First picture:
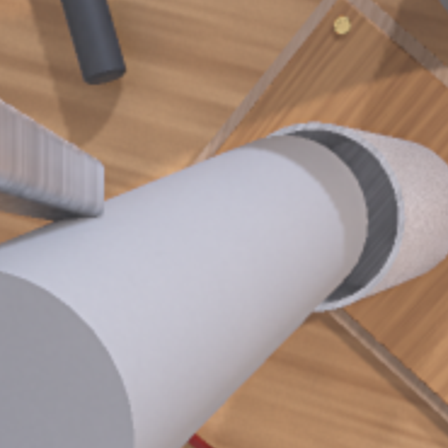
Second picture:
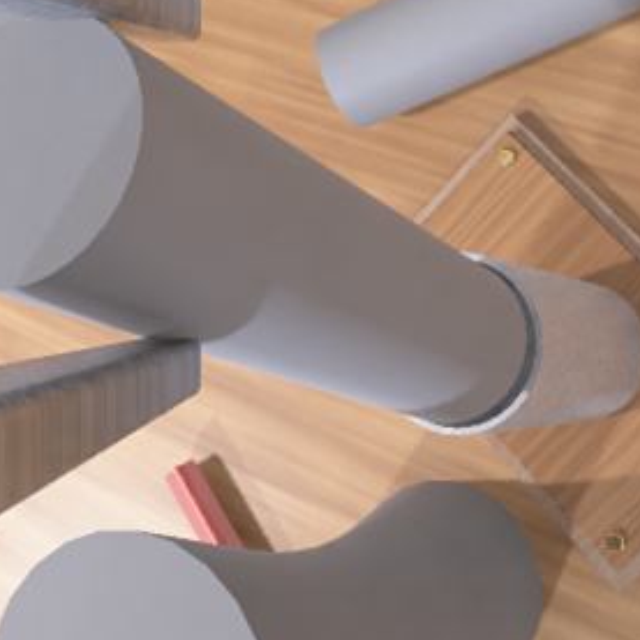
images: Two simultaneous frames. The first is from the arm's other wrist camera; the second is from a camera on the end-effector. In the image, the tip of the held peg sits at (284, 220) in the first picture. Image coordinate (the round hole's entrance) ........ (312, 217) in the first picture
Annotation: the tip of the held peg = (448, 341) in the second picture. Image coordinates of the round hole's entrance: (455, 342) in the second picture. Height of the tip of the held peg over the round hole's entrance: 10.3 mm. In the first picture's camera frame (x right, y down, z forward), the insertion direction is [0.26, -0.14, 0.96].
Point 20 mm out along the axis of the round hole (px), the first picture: (285, 220)
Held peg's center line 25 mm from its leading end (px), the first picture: (248, 244)
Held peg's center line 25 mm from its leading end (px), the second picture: (394, 316)
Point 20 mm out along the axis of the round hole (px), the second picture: (414, 339)
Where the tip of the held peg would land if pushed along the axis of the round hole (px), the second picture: (467, 342)
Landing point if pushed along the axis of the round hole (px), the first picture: (298, 218)
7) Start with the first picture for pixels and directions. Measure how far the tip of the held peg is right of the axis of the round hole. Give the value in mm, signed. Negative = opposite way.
-2.7
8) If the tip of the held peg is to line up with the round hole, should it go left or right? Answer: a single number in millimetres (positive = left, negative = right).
-2.7
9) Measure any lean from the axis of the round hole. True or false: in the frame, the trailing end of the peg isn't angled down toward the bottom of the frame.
False
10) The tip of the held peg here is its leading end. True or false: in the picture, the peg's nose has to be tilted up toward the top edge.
False
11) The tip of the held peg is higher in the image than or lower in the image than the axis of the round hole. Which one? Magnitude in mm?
0.2 mm lower
